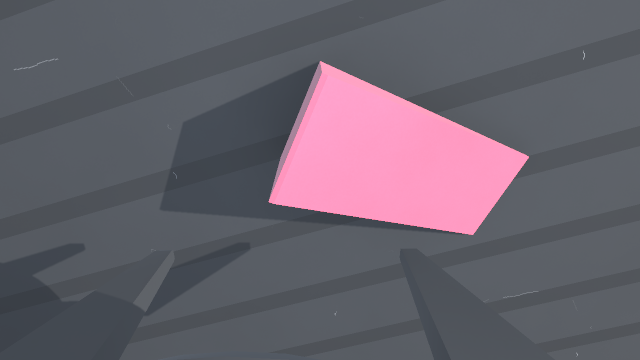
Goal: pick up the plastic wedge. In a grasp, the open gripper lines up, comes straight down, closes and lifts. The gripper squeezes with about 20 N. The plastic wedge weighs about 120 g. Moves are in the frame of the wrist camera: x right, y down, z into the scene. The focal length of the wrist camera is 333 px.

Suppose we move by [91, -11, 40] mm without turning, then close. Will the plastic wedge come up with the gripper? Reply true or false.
false
